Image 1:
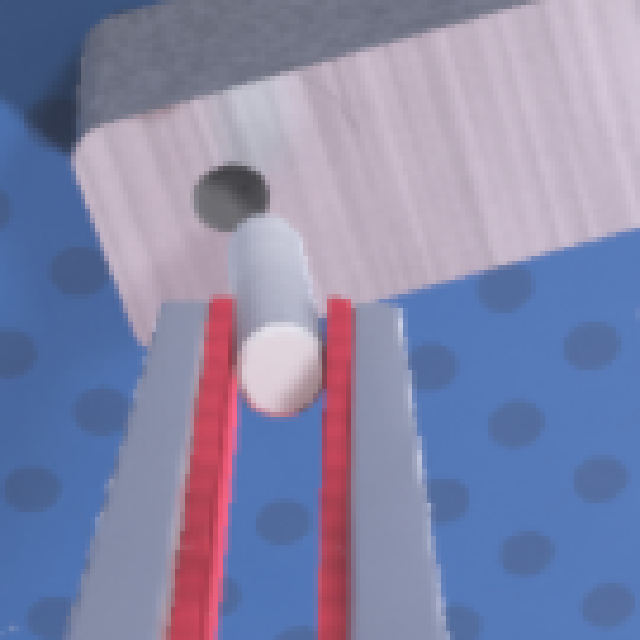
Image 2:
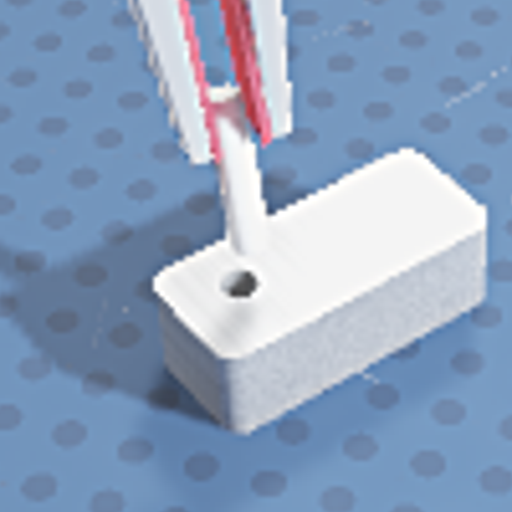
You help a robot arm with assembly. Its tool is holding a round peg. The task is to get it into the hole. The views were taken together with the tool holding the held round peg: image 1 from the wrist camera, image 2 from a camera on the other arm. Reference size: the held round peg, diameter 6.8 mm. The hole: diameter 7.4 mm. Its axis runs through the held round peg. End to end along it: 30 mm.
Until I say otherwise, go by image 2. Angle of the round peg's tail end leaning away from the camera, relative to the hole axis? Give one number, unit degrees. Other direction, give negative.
18

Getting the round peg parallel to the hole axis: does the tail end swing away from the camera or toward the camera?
Toward

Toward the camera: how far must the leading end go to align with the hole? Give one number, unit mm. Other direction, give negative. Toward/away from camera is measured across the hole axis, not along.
0

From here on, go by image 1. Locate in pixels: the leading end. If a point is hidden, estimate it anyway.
(264, 251)

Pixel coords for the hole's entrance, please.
(231, 198)

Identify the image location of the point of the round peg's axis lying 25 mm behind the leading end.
(278, 349)

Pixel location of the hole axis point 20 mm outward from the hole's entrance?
(240, 337)

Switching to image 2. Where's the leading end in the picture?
(251, 248)

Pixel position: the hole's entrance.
(239, 283)

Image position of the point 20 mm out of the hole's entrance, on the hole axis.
(232, 202)

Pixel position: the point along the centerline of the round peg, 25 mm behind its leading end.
(227, 119)

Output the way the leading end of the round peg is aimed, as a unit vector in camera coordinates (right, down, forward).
[0.12, 0.86, 0.50]

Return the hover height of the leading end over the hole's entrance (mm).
8 mm

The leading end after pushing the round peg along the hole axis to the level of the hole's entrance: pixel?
(254, 280)

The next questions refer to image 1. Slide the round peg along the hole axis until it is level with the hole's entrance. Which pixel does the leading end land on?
(260, 199)
